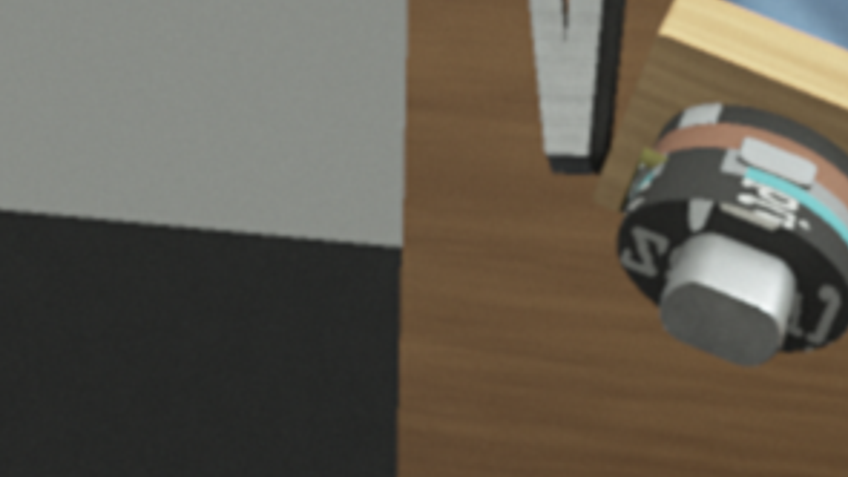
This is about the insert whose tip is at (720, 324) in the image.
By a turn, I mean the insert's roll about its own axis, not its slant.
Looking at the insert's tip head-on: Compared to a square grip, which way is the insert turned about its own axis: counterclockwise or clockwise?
clockwise
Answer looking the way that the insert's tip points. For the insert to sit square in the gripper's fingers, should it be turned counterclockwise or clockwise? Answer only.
clockwise
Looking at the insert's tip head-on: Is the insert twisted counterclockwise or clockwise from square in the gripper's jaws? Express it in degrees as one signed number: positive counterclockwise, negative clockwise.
-19.9
